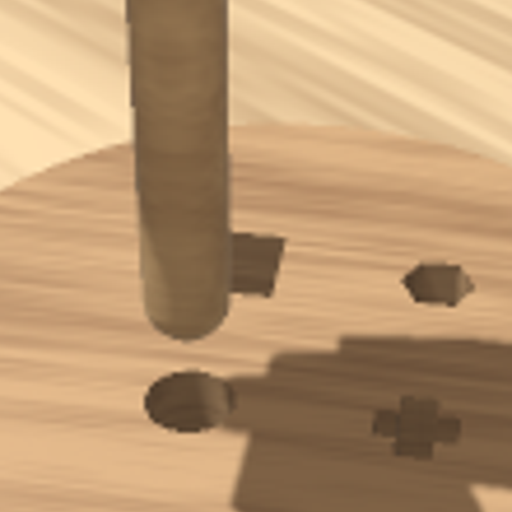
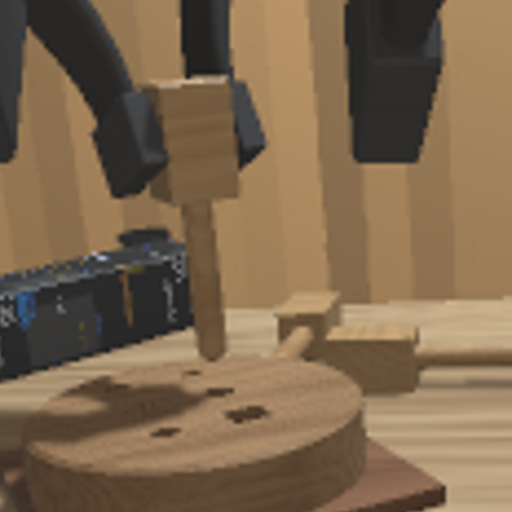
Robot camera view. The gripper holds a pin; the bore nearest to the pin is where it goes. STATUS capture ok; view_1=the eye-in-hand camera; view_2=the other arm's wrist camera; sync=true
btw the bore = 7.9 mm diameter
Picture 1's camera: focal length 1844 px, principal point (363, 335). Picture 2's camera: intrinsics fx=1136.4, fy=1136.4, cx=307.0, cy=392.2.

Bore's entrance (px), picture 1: (190, 401)
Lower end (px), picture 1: (187, 330)
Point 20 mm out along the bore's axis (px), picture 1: (183, 215)
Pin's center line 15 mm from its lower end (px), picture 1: (182, 183)
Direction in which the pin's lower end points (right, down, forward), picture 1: [-0.04, 0.76, 0.65]
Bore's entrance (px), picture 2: (217, 392)
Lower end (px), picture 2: (213, 360)
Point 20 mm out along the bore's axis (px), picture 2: (208, 312)
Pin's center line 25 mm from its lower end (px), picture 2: (202, 258)
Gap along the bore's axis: 8 mm
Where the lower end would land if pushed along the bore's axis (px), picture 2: (217, 392)
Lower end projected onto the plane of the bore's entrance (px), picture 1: (190, 401)
